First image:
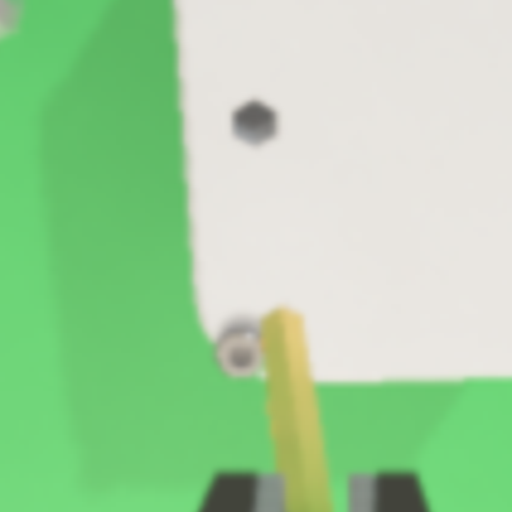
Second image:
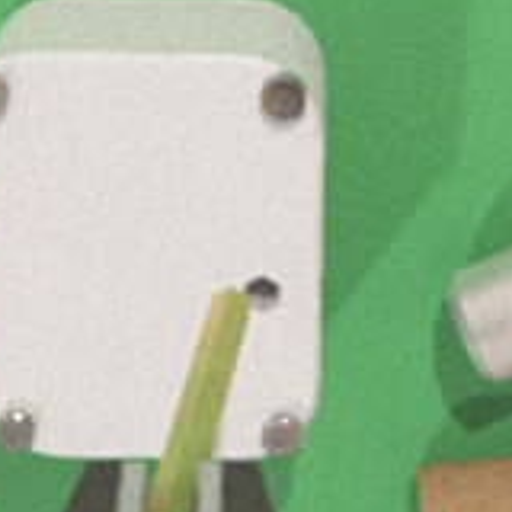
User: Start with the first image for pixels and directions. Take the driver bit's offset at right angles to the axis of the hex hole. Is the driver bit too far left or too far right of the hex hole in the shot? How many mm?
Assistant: Right, 3.5 mm
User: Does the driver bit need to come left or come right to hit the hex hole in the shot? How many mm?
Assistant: Left, 3.5 mm
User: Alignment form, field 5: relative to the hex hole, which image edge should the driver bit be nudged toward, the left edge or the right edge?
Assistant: Left edge
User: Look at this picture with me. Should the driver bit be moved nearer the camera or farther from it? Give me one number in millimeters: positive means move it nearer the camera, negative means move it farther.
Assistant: +11.9 mm
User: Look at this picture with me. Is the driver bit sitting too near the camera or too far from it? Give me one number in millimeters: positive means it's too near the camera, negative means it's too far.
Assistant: -11.9 mm
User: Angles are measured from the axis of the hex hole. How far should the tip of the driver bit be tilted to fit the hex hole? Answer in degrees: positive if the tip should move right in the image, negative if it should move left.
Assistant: +4°
